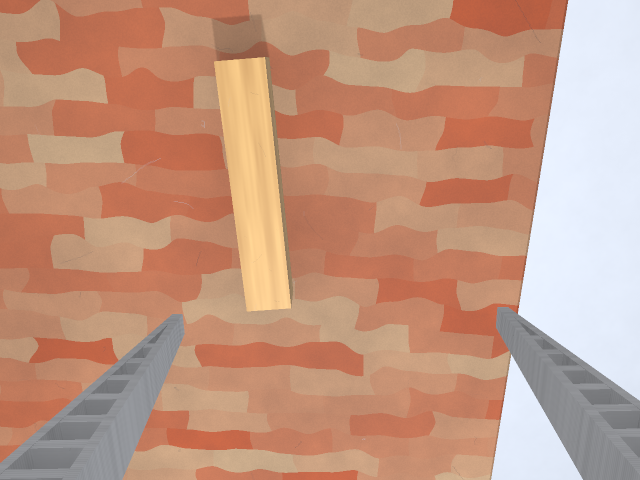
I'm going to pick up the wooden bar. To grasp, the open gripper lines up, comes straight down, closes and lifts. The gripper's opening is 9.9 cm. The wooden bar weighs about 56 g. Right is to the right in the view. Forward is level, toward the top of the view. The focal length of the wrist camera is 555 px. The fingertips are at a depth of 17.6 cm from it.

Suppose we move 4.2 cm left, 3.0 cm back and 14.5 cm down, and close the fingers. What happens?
It's held firmly, and lifts cleanly.
